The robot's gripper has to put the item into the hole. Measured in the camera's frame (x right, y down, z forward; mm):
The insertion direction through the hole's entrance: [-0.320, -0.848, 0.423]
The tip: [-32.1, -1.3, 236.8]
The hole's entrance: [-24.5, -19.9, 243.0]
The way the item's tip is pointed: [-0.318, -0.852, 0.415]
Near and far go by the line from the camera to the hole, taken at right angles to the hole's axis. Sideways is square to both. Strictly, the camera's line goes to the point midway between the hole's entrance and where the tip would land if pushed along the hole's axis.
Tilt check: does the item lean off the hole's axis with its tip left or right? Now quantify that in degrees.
right, 0.1 deg
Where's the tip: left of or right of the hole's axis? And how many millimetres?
left, 13.5 mm
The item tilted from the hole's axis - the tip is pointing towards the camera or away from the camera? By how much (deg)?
towards, 0.5 deg
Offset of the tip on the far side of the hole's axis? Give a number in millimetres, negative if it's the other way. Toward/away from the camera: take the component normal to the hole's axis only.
2.1
